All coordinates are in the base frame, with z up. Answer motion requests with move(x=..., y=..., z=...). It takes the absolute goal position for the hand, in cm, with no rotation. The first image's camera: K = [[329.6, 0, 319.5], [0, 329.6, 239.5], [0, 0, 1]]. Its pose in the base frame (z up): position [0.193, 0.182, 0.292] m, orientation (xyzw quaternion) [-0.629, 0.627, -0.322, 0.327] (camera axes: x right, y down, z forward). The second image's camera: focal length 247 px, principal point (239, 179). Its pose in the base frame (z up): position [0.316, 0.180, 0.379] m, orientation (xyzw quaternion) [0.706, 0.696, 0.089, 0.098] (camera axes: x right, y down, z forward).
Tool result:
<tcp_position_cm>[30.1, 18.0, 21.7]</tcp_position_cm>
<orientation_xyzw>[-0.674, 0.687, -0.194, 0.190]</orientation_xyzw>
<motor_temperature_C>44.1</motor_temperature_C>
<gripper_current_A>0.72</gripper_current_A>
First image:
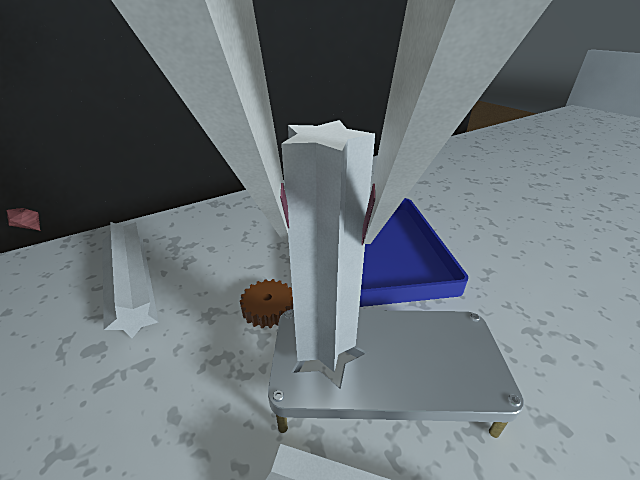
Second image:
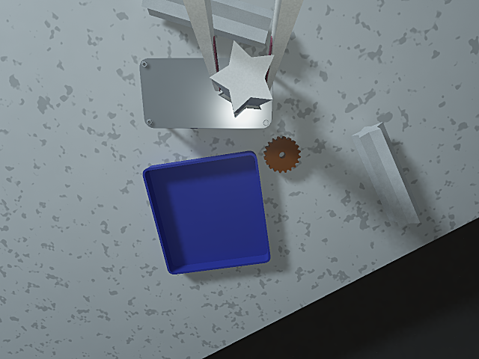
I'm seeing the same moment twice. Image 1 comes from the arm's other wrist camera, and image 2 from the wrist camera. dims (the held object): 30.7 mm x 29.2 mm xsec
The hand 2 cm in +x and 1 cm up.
move(x=32.1, y=18.0, z=22.7)

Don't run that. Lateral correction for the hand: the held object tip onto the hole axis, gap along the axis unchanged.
move(x=30.1, y=17.9, z=21.7)
